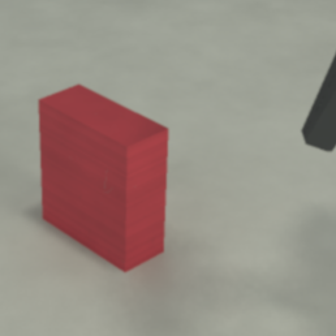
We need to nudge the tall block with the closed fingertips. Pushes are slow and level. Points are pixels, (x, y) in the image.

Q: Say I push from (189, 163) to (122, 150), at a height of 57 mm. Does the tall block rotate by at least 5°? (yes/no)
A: yes
